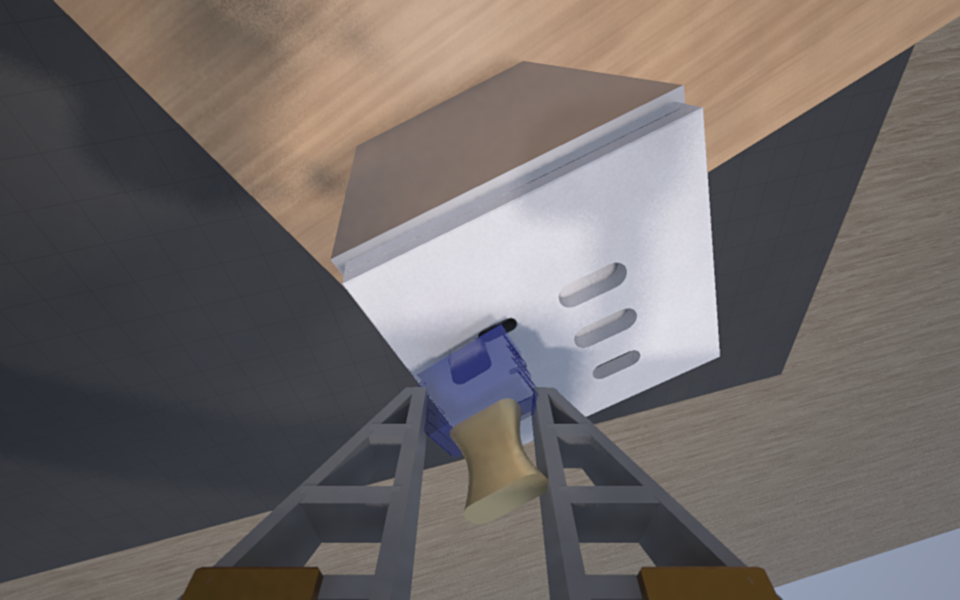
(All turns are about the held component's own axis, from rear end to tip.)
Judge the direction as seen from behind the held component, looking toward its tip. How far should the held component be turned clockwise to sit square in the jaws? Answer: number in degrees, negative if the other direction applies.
30
